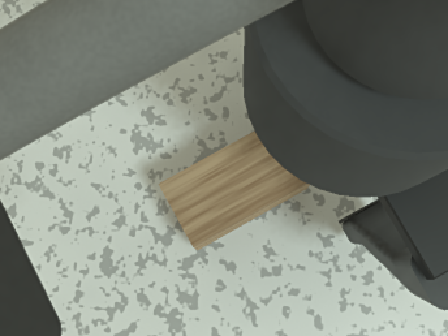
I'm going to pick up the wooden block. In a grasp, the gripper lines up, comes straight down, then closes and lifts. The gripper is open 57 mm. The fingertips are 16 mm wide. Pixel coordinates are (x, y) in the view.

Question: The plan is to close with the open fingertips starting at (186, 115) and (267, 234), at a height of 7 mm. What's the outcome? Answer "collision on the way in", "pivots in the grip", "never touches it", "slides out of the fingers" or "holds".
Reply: holds
